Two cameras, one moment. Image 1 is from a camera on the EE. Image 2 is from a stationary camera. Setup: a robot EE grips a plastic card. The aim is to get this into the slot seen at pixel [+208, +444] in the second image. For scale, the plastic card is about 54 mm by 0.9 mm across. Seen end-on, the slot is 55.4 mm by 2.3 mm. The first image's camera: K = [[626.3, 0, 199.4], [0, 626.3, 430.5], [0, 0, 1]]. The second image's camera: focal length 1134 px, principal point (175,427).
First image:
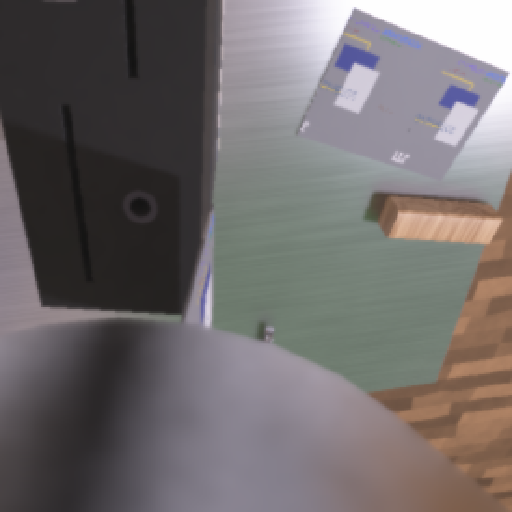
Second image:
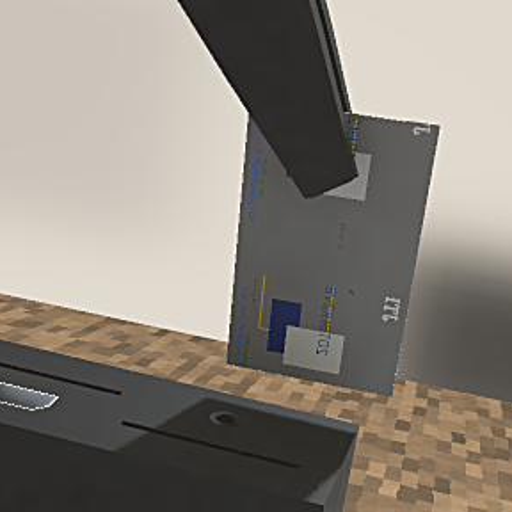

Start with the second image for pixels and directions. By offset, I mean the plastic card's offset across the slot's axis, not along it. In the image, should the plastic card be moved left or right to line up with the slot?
Left
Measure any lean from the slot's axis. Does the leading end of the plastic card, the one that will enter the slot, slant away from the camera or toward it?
away
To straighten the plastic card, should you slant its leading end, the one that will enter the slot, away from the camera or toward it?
toward
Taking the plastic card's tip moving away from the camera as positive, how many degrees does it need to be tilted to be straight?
-4°
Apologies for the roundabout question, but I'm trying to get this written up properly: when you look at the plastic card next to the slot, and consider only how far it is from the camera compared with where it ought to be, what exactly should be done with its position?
Move it closer to the camera
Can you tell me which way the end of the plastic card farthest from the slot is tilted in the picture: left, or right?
Left
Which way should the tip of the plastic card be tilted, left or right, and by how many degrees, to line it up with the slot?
Left, 2 degrees
